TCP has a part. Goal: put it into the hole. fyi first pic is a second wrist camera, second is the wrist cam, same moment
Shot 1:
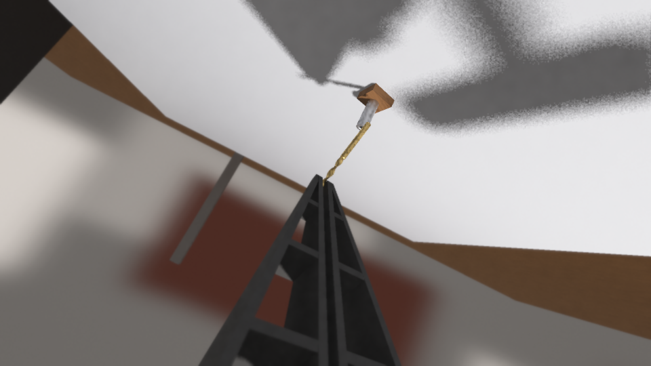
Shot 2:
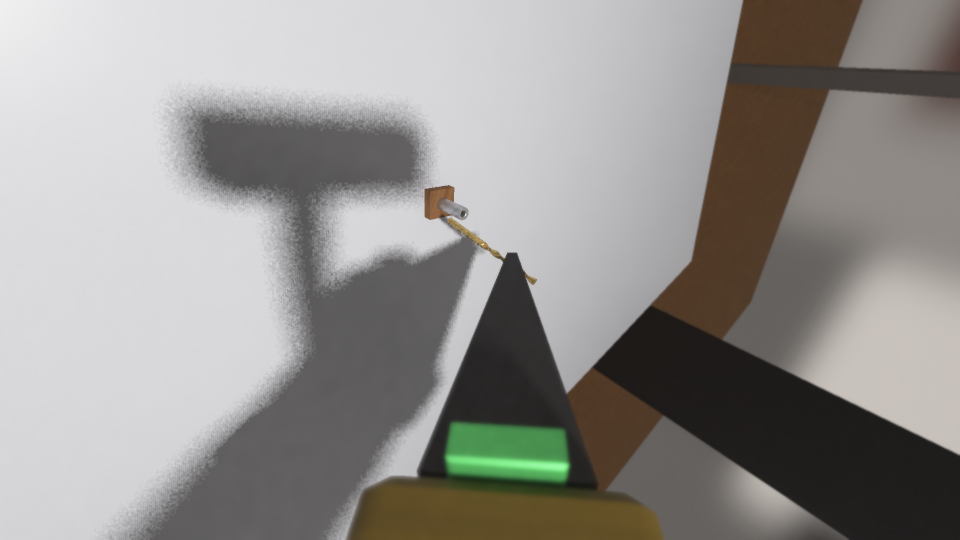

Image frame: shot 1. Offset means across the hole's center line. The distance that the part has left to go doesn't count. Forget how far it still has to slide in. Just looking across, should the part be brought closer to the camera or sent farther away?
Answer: farther away
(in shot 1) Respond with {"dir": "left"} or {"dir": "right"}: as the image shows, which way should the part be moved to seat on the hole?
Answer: {"dir": "left"}
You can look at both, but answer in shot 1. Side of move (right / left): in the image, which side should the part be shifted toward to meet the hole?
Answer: Left
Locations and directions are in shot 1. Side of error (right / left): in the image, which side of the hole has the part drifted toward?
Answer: Right
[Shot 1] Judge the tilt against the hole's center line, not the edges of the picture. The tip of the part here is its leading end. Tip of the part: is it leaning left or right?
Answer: Right.
